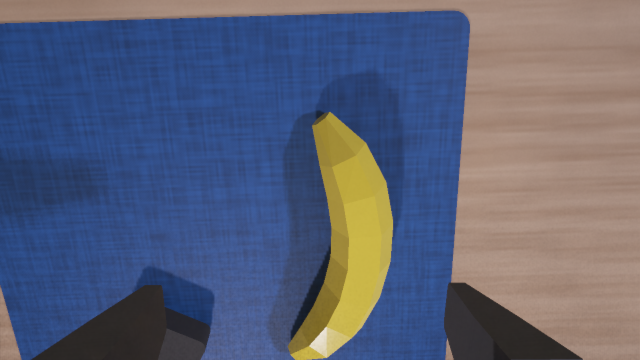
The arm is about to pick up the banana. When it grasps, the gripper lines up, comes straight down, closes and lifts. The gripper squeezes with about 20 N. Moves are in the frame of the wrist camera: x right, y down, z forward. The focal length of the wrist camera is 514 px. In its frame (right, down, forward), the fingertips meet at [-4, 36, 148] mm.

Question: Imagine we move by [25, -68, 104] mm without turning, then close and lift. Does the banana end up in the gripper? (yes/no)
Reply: no

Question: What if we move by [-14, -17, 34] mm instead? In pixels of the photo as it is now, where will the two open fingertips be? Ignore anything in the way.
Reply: [154, 235] and [383, 234]

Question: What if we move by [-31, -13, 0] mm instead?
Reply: [56, 262] and [338, 260]

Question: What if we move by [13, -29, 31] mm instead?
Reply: [228, 201] and [459, 200]

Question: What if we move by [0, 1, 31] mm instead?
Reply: [191, 286] and [423, 284]

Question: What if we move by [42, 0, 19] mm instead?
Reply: [311, 291] and [558, 289]

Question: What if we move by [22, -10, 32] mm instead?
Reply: [256, 254] and [486, 252]

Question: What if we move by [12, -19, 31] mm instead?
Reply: [226, 229] and [459, 228]
